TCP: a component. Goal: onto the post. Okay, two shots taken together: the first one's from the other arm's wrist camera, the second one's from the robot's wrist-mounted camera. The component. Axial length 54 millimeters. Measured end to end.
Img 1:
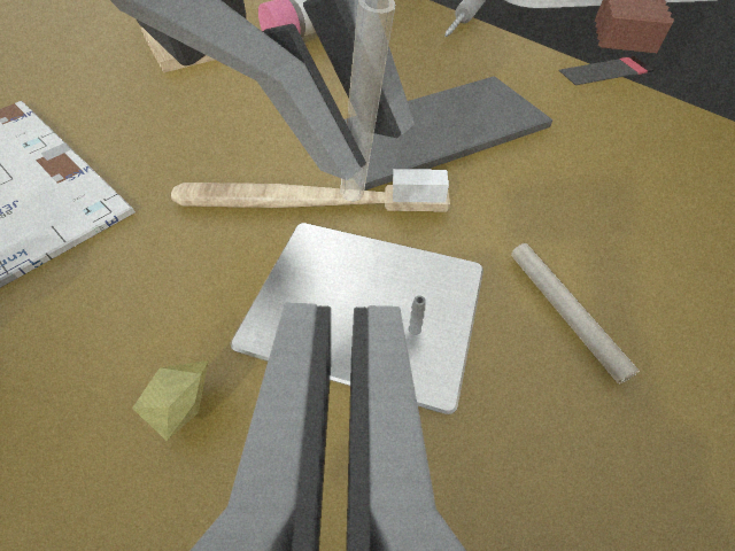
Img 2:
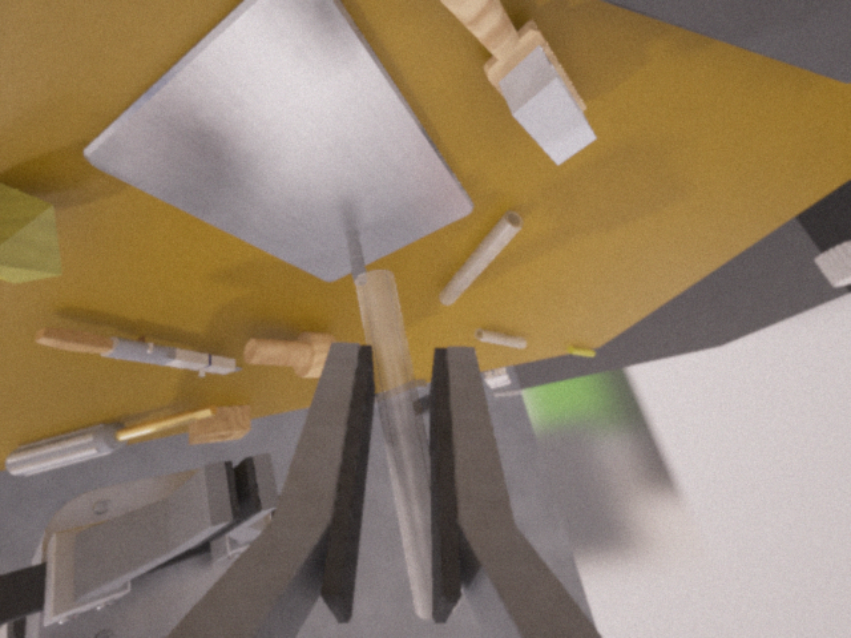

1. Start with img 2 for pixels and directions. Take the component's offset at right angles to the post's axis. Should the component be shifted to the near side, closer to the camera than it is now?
No
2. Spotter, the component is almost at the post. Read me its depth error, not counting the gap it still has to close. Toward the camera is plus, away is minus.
+33.2 mm
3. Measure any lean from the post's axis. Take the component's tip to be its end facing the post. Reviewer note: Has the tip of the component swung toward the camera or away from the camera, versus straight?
The tip has swung 10° toward the camera.
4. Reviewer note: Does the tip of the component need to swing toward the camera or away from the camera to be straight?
The tip needs to swing 10° away from the camera.
